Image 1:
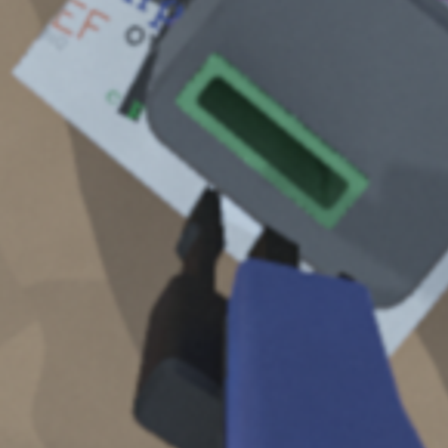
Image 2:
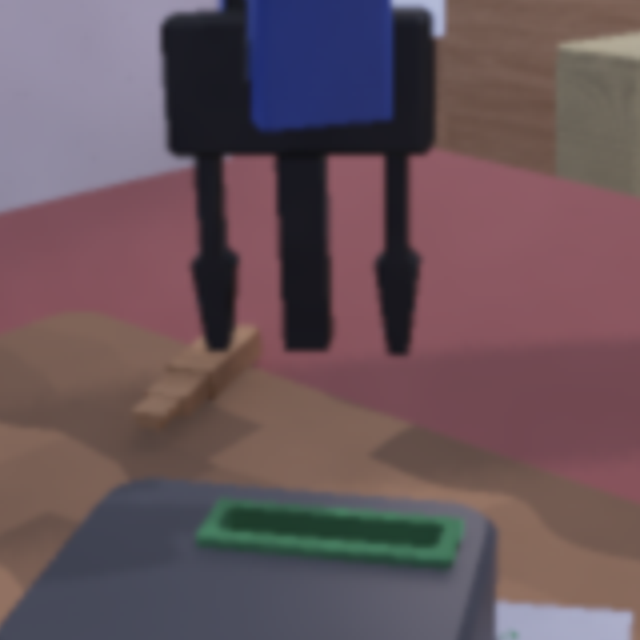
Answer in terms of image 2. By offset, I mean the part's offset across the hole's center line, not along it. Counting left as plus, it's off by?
1.6 mm
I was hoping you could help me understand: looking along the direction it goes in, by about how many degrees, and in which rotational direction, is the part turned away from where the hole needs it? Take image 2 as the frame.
7° counterclockwise
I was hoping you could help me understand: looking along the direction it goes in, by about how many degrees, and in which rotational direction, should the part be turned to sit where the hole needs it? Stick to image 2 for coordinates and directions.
7° clockwise
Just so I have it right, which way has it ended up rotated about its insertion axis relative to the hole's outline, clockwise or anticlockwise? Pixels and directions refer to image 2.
Anticlockwise
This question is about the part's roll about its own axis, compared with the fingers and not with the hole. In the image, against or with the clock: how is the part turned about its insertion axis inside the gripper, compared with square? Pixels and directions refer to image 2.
with the clock
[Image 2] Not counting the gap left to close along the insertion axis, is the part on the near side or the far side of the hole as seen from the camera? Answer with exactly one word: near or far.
far
